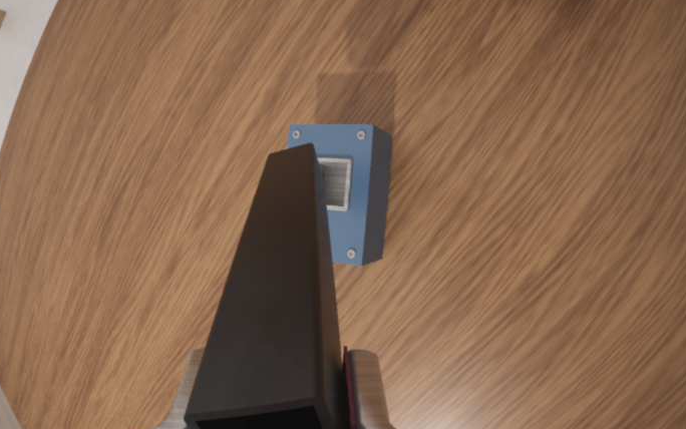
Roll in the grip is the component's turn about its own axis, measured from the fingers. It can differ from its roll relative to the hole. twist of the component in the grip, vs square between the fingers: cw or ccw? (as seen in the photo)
ccw
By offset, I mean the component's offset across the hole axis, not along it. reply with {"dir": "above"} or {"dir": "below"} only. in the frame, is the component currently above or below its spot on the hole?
{"dir": "above"}
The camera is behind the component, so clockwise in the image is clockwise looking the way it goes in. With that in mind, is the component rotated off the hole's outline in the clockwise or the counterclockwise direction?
It's rotated off in the counterclockwise direction.
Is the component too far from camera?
No
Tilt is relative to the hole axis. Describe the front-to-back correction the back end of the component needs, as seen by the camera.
Leaning away from the camera
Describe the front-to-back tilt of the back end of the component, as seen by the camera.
Leaning toward the camera
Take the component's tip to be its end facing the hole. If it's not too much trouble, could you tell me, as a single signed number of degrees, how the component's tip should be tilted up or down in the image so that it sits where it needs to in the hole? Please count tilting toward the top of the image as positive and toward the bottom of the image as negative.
-17°
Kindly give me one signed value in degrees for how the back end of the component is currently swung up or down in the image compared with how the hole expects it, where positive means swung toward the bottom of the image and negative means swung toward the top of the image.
+17°
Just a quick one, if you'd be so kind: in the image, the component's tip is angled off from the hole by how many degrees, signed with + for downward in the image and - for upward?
-17°
